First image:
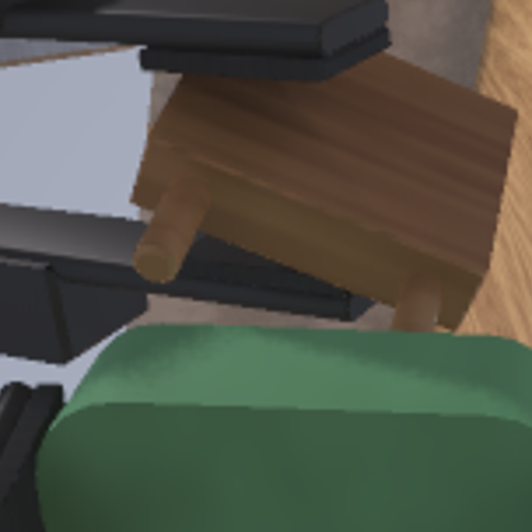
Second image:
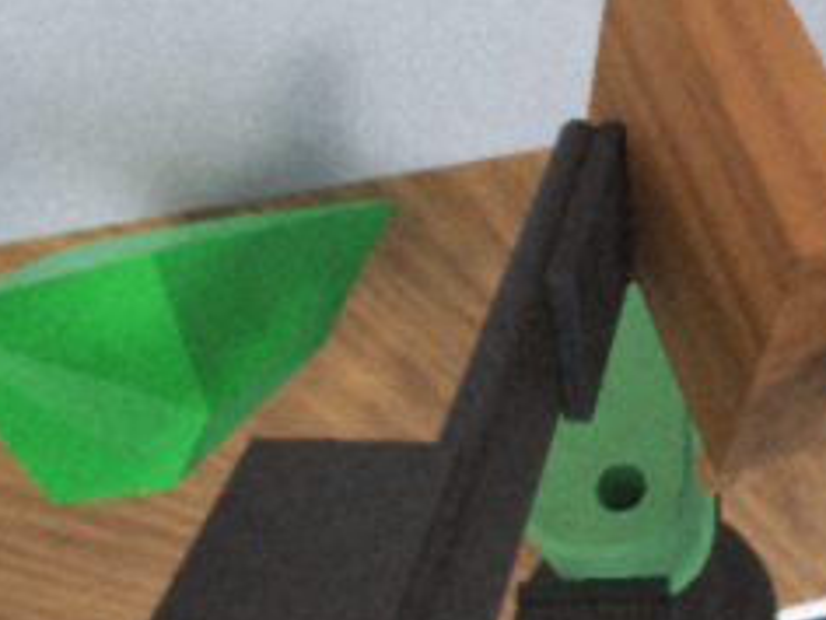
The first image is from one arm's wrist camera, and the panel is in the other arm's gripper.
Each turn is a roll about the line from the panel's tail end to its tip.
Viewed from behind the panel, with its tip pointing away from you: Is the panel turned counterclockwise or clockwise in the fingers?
Counterclockwise
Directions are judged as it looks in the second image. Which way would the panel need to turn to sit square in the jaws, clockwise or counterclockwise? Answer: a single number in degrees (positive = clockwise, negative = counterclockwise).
27
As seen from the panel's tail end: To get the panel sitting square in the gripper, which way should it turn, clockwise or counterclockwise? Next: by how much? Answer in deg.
Clockwise, 27°
